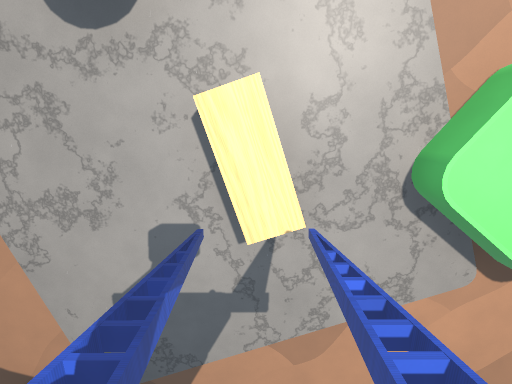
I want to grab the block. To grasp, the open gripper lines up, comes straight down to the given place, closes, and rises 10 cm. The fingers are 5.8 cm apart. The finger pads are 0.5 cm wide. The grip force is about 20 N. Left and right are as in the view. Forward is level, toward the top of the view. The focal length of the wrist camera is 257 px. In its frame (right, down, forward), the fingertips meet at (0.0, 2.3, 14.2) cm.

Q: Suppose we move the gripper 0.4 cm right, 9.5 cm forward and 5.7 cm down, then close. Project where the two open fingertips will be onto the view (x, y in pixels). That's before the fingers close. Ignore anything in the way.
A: (219, 69) and (305, 69)

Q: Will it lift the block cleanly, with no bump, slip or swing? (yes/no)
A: no

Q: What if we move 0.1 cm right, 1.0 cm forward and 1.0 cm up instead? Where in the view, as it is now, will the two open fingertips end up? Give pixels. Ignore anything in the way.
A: (200, 222) and (315, 222)

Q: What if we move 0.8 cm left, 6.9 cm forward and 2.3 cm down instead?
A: (191, 105) and (292, 105)

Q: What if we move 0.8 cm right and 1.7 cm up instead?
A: (213, 247) and (332, 246)

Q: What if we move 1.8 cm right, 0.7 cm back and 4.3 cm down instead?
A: (240, 218) and (320, 218)

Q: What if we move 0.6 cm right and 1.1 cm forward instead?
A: (214, 214) and (320, 214)

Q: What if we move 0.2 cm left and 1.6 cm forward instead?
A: (198, 205) and (306, 204)

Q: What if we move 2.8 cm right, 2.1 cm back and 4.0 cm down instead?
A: (255, 238) and (335, 237)
